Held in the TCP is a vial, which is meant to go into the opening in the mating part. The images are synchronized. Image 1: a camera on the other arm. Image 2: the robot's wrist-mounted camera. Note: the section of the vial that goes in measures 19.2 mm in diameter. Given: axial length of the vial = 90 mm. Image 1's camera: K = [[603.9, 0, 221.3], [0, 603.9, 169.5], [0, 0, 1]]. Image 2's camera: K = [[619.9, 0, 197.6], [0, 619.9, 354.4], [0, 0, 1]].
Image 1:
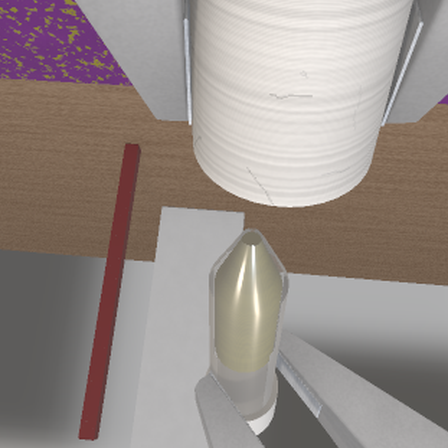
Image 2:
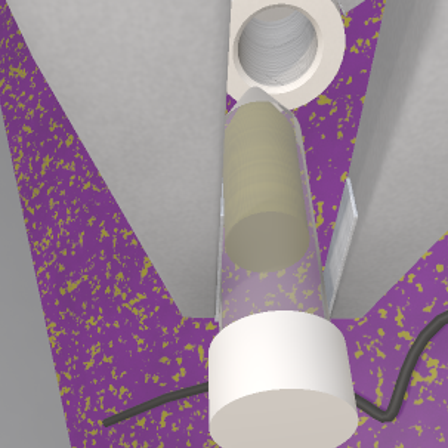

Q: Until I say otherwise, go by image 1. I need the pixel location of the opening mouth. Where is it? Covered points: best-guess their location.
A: [281, 141]
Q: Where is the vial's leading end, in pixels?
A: [251, 236]
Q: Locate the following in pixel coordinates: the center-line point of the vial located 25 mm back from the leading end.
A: [247, 297]
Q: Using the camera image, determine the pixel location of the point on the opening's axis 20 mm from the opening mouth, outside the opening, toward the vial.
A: [274, 210]
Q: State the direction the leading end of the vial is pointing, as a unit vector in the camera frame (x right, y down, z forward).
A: [0.01, -0.68, -0.73]
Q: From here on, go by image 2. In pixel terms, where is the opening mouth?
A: [277, 51]
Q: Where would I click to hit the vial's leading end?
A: [254, 95]
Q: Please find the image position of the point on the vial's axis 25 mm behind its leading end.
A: [260, 162]
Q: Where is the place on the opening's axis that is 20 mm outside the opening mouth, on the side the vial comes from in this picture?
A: [280, 92]
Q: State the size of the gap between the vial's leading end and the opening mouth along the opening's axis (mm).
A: 23.7
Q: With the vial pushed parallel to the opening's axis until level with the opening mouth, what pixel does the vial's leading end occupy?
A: [252, 46]
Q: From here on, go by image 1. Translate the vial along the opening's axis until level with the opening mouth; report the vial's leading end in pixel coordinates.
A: [258, 156]
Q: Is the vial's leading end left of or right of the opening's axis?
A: left
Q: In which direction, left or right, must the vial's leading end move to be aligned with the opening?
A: right
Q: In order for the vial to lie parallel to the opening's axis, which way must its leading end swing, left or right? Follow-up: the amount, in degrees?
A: 0°
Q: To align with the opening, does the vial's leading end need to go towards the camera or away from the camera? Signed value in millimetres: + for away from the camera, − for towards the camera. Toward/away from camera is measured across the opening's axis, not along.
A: 5.1
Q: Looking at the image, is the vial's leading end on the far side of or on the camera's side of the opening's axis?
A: camera's side
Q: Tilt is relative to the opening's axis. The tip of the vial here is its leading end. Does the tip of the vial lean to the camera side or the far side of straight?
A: It leans to the camera side, by 3°.
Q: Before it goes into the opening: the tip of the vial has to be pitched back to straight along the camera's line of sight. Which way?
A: Away from the lens
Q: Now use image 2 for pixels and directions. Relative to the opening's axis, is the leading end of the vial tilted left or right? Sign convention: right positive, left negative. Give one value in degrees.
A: -2
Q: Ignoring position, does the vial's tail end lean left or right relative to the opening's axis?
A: right
